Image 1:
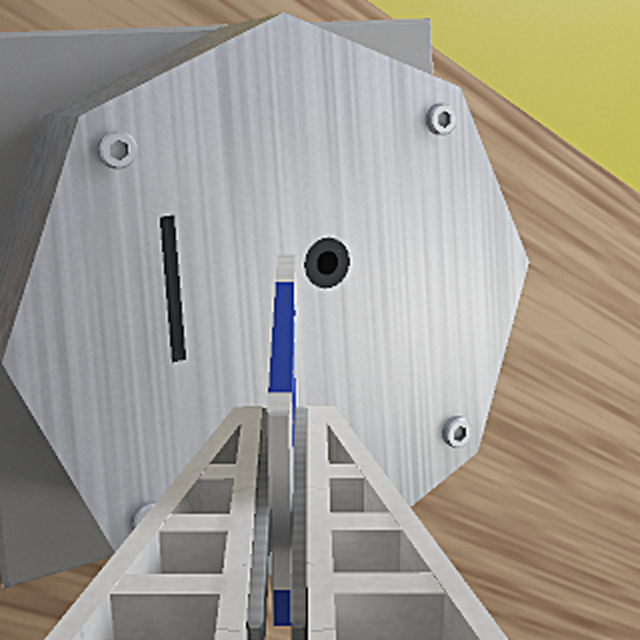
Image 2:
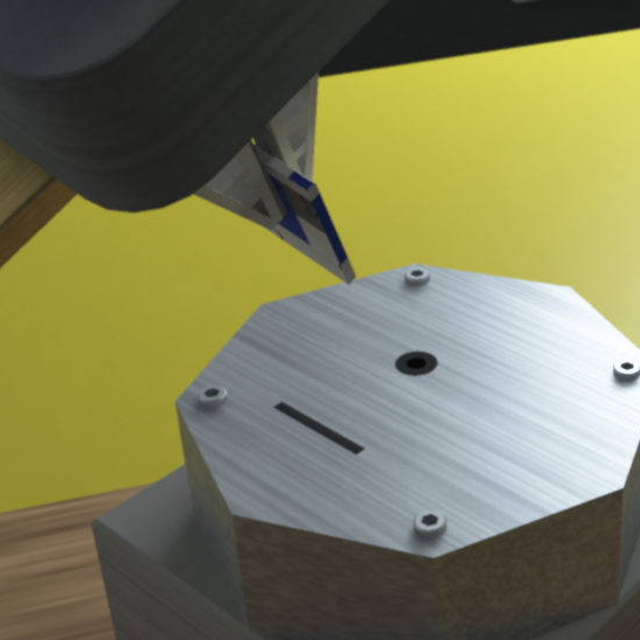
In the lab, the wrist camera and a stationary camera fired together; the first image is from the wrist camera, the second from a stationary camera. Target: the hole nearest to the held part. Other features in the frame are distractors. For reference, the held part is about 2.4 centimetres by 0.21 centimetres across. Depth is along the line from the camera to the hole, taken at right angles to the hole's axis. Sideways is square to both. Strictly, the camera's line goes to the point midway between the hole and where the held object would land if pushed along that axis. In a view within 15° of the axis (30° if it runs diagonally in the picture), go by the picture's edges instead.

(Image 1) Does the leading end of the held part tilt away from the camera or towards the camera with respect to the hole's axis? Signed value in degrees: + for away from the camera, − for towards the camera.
14

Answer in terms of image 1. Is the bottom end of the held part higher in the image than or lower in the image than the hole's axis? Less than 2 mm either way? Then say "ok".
ok

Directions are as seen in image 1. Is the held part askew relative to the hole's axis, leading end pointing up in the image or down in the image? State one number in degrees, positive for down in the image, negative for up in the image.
-27

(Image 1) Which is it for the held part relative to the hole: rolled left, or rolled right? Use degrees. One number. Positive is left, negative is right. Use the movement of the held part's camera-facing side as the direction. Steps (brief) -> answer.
Across its leading end, its midline runs from [279, 341] to [296, 341]
Matched to the hole, that would run from [279, 341] to [296, 341]
So it's rolled about 0°
Answer: 0

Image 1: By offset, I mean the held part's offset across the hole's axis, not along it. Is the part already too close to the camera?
No

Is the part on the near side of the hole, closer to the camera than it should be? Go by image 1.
No
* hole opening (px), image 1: [173, 289]
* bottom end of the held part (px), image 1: [287, 341]
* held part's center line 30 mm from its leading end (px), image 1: [281, 510]
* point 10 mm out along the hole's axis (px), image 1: [193, 300]
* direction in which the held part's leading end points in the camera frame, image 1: [0.00, -0.34, 0.94]
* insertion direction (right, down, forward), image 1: [-0.45, -0.06, 0.89]
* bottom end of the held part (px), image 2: [305, 249]
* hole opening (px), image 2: [318, 427]
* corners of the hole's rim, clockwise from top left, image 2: [272, 407], [281, 401], [365, 448], [356, 454]
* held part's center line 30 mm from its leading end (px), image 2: [261, 159]
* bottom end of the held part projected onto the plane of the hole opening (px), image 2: [321, 422]
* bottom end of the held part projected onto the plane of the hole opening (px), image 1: [181, 285]

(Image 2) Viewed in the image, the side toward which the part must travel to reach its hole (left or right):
Left

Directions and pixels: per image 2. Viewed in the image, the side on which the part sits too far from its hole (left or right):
Right
